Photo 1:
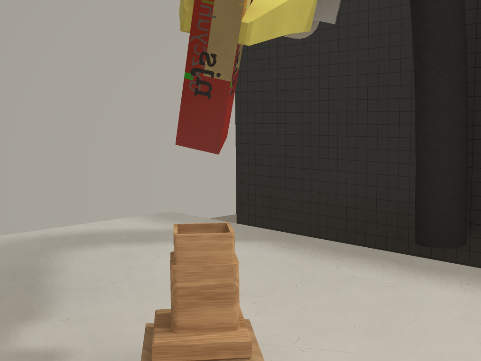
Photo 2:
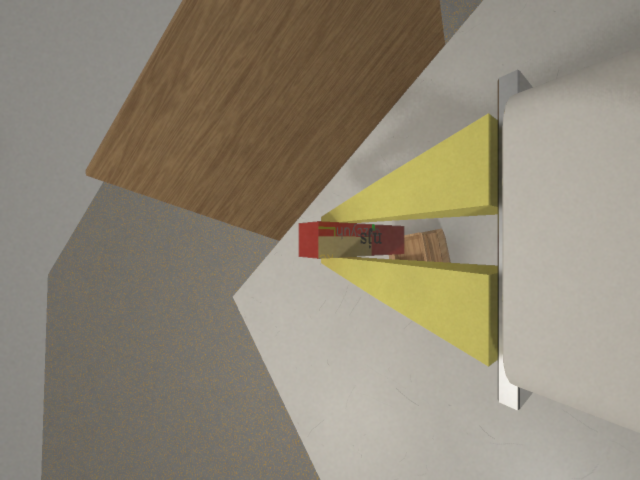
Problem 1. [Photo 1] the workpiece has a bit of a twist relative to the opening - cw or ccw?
cw

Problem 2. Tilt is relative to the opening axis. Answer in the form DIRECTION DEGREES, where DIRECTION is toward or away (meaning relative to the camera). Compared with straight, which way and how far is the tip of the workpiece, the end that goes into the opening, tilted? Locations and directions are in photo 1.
away 23

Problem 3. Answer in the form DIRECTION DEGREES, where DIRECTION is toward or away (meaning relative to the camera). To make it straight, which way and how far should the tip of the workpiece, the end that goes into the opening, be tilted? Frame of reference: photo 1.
toward 23

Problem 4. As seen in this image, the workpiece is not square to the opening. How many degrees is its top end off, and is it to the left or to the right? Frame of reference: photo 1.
9 degrees, to the right

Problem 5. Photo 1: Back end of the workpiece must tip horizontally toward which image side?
Left

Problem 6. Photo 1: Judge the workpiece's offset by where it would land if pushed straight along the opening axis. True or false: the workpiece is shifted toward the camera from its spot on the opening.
True

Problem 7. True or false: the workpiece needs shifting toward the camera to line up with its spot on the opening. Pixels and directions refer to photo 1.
False
